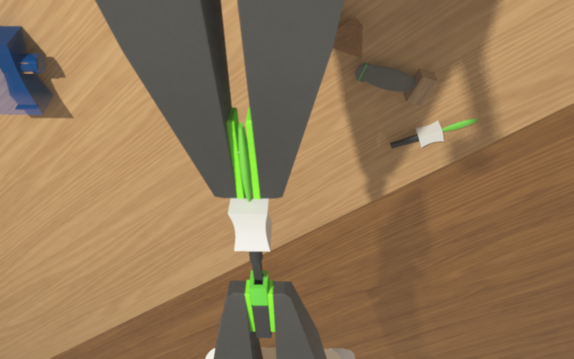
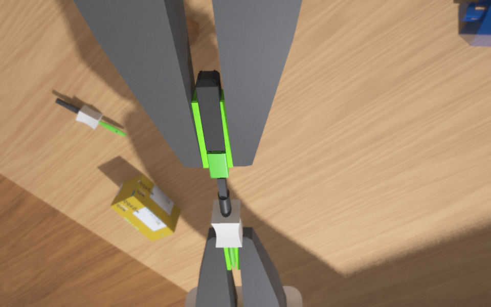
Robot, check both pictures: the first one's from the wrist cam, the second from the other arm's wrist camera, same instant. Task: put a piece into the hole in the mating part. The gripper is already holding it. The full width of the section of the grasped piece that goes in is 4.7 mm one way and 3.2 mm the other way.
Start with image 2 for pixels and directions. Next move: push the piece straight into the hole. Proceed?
Yes. It's lined up and straight, so slide it straight in.
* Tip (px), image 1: (258, 274)
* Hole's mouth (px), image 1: (258, 279)
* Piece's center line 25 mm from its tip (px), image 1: (253, 235)
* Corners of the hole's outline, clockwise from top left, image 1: (254, 273), (263, 273), (262, 284), (253, 284)
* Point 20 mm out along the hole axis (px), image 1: (255, 249)
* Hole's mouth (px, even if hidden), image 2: (220, 169)
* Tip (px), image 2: (221, 174)
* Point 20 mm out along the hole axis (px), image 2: (224, 200)
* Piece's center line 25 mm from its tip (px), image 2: (226, 211)
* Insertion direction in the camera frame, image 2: [-0.05, -0.73, -0.69]
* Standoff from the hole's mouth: 3 mm
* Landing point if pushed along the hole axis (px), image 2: (220, 169)
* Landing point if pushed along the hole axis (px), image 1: (258, 279)

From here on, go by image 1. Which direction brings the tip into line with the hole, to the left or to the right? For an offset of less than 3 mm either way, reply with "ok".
ok

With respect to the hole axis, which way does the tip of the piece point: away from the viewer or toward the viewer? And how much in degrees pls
0°
